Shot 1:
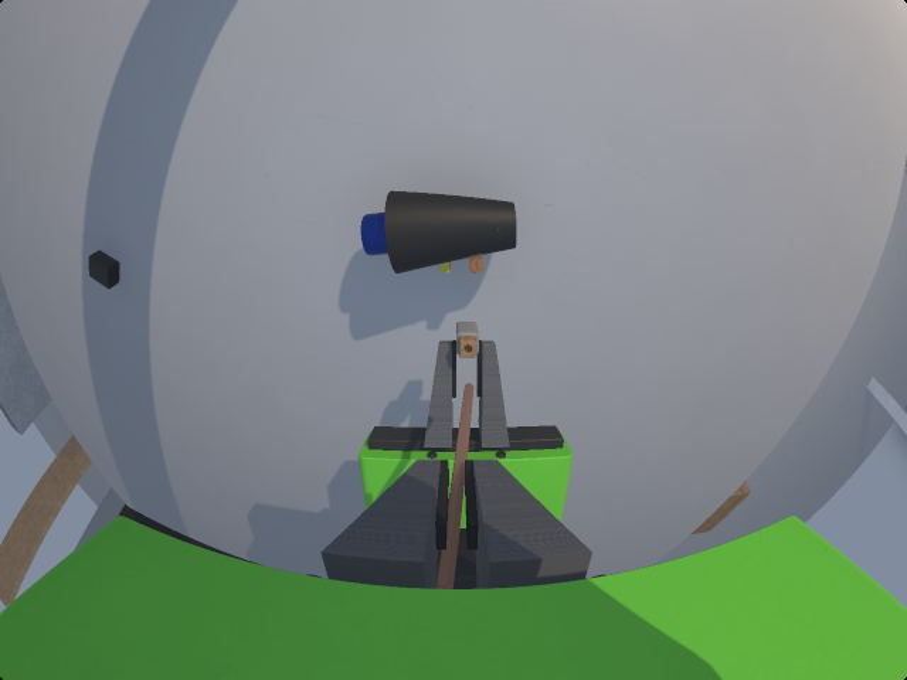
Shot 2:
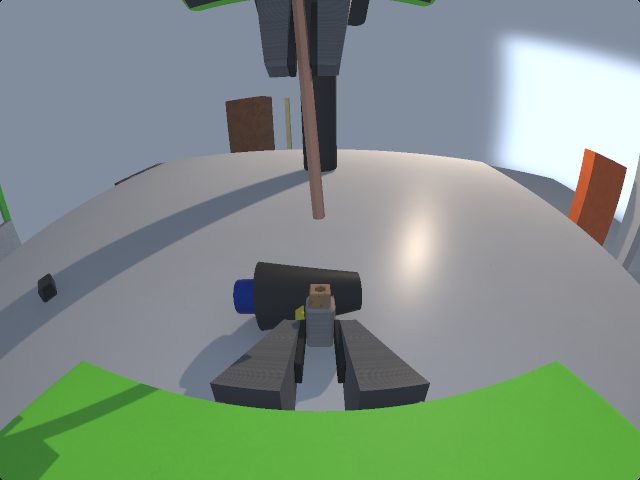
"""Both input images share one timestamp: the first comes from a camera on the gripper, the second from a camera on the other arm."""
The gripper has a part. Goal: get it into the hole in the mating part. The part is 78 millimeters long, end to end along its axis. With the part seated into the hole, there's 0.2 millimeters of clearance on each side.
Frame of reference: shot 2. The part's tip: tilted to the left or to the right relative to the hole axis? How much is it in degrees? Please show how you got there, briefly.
Tip at x=319, y=218
50 mm back along its center line: x=303, y=51
If it were straight, that would be at x=319, y=54
The difference has a component of 15.7 px to the left
At about 3.49 px/mm, that's 15.7 / 3.49 = 4.5 mm
Its back end leans asin(4.5 / 50) = 5° that way, so its tip points to the right
Answer: Right, 5°
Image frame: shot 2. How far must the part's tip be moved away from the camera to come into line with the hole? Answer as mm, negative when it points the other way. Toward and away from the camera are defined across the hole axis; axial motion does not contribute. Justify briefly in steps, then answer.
Shot 2: tip at x=319, y=218, hole at x=319, y=288
Shot 1: tip at x=469, y=386, hole at x=467, y=349
Let g be the gap along the axis, d the offset away from shot 2's camera, and s the offset to the right in shot 2
s ≈ -0.3 mm
In shot 2 it looks 20.9 mm out along the axis: 0.87 g + 0.49 d = 20.9
In shot 1 it looks 13.7 mm out along the axis: 0.38 g - 0.92 d + 0.08 s = 13.7
Solving: g = 26.3 mm, d = -4.1 mm
Answer: 4.1
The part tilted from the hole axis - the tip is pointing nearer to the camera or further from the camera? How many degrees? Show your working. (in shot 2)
If it were straight, the part would be seen about 77° from end-on
It's seen about 73° from end-on
Its back end leans 77 - 73 = 4° nearer to the camera, so its tip points further from the camera
Answer: Further, 4°
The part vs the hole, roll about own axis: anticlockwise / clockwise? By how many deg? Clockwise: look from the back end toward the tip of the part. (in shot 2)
Can't tell exactly from this view: probably between 19° clockwise and 18° anticlockwise. I'd look again from closer, or from another side.
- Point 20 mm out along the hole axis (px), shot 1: x=469, y=369
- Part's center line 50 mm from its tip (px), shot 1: x=457, y=489
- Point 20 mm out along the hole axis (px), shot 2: x=319, y=234
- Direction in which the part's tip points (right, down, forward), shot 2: [0.09, 0.92, 0.37]
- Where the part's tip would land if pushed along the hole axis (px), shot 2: x=319, y=294
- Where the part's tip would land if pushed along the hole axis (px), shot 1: x=467, y=358
